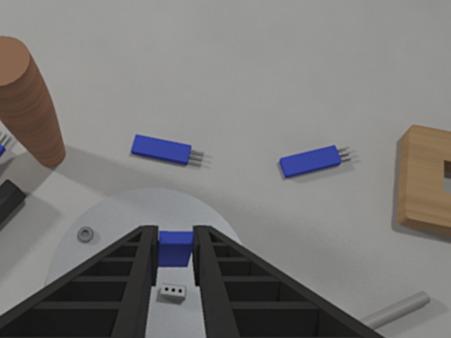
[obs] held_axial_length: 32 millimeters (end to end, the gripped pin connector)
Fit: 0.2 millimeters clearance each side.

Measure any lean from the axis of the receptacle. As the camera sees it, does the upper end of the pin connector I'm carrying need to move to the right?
No
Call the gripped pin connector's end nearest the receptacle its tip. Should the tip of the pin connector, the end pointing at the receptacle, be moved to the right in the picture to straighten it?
Yes
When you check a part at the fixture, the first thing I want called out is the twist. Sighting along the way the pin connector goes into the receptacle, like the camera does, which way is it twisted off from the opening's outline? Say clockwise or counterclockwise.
counterclockwise
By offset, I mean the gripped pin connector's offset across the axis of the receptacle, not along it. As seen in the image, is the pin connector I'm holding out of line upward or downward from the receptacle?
upward
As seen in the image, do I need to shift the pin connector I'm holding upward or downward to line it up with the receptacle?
downward
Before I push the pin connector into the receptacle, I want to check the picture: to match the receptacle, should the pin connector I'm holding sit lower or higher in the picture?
lower
